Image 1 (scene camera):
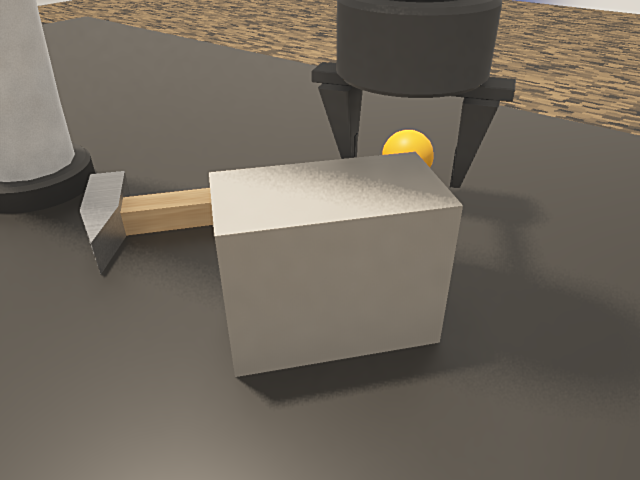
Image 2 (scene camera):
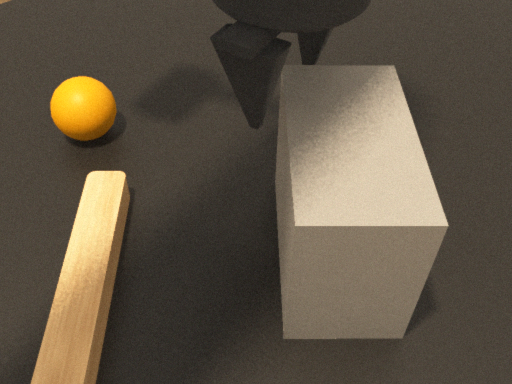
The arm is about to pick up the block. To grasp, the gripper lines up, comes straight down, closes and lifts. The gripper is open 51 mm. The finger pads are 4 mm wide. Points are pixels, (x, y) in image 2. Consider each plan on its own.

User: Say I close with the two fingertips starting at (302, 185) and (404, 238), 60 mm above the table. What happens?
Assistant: A finger hits the block on the way in.

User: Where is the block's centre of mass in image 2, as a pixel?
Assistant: (340, 198)

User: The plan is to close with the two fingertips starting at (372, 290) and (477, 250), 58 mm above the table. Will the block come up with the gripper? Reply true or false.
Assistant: false
